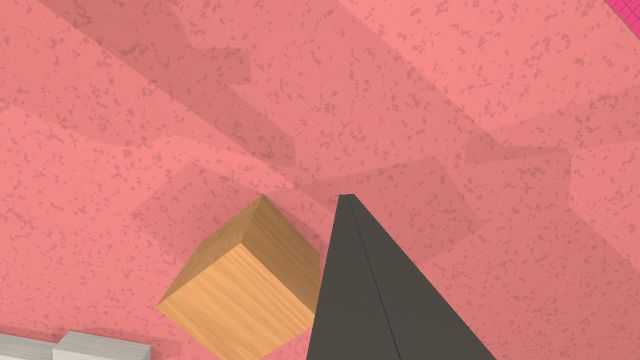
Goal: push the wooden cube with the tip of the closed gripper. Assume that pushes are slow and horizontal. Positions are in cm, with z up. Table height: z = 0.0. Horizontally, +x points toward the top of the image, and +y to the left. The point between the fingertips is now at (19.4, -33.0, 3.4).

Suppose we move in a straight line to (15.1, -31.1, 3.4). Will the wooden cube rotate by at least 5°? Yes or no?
Yes
